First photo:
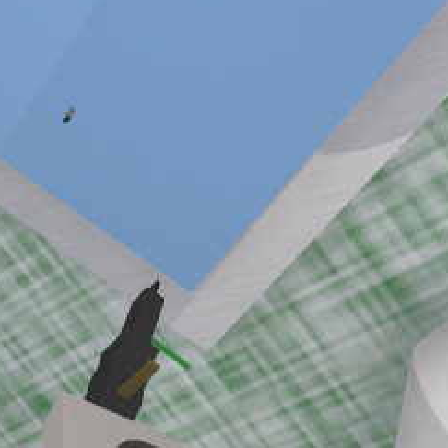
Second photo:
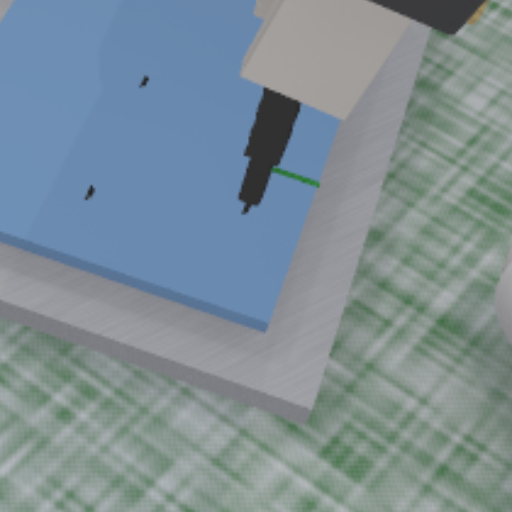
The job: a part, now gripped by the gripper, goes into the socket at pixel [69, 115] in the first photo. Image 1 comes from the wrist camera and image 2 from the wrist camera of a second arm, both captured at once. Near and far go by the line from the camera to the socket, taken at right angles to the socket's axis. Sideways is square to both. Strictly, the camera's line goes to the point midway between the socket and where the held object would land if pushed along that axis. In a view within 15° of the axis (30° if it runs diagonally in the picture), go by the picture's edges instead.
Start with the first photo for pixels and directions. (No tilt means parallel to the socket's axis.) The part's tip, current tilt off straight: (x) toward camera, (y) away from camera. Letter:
x
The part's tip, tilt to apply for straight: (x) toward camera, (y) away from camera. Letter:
y
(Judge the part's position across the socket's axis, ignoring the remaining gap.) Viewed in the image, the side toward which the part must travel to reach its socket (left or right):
Left
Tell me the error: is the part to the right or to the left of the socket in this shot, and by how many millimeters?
To the right, 30 millimeters
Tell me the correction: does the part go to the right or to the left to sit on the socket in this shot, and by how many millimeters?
To the left, 30 millimeters
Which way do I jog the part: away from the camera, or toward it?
toward
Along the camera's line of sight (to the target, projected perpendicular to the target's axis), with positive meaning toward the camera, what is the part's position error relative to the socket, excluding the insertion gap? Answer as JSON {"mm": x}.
{"mm": -14}
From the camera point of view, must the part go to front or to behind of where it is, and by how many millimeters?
To front, 14 mm
